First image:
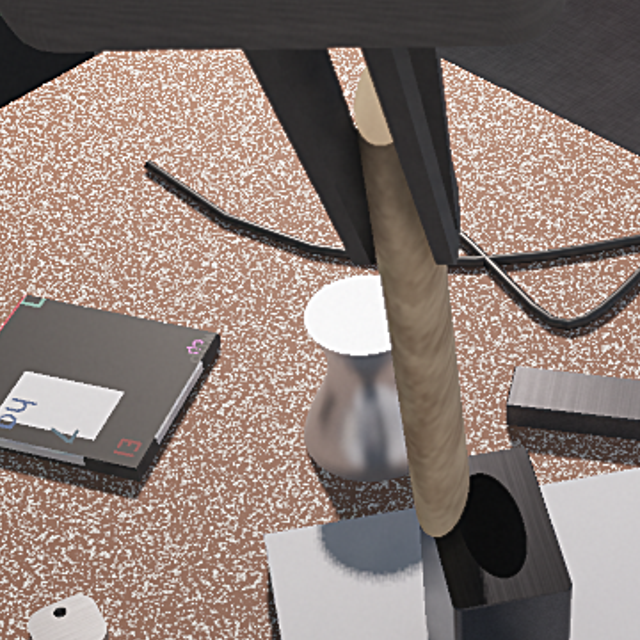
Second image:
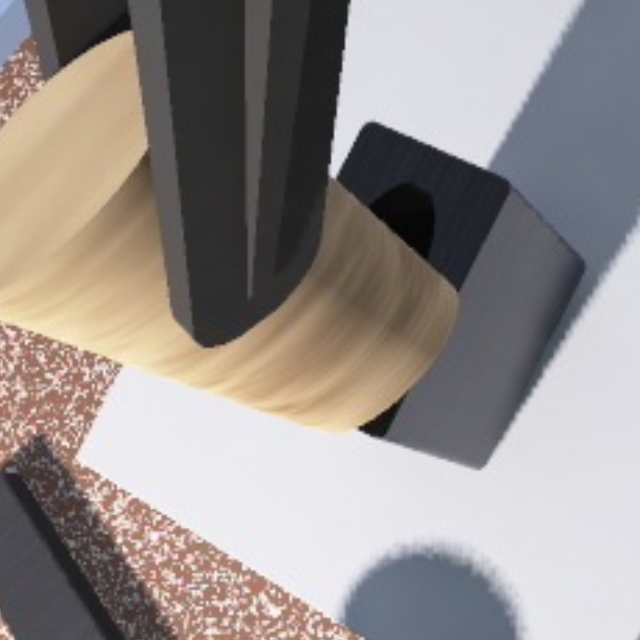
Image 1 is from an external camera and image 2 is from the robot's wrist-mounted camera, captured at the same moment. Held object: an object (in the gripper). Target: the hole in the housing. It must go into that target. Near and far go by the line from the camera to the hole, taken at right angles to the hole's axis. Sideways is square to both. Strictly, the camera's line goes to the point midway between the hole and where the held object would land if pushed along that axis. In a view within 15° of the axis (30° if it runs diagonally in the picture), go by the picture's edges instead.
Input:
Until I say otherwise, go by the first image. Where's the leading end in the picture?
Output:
(442, 485)
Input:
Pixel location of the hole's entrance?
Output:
(491, 524)
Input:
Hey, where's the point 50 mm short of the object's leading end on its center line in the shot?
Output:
(423, 345)
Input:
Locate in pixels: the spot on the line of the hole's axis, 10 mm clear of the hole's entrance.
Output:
(491, 497)
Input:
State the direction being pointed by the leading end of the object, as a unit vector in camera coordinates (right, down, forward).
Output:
[0.08, 0.66, 0.75]
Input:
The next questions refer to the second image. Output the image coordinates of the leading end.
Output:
(383, 357)
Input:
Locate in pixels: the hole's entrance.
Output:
(373, 275)
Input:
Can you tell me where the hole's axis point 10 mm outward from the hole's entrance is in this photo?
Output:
(353, 263)
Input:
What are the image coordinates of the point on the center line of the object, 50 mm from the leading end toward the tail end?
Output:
(289, 303)
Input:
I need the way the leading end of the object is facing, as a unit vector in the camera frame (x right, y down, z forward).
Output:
[0.35, 0.21, 0.91]
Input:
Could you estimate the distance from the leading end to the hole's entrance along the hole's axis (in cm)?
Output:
0.5 cm
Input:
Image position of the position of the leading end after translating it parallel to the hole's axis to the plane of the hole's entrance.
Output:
(392, 361)
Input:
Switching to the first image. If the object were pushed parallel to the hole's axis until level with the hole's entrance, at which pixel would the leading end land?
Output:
(442, 497)
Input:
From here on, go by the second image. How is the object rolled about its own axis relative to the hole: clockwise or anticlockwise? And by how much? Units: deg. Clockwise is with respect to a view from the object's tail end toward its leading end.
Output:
Clockwise, 17 degrees
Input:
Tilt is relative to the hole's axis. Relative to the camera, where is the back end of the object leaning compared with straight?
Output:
Toward the camera
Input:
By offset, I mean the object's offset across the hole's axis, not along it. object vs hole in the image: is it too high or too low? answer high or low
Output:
low
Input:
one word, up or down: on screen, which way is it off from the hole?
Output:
down
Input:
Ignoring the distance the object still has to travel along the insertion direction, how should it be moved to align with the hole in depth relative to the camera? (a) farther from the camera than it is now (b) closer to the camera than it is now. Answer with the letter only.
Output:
a
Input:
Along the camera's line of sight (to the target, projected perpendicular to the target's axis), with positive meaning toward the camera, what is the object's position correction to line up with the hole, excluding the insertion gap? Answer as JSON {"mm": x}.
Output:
{"mm": -10}
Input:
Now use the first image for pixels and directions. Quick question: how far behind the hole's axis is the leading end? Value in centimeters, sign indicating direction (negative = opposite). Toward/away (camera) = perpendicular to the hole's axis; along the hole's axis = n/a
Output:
+0.9
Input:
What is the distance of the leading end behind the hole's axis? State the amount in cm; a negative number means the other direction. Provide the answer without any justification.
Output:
+0.9
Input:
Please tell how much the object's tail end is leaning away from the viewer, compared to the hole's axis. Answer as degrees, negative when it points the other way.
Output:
-2
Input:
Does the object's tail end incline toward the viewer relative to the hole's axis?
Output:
Yes
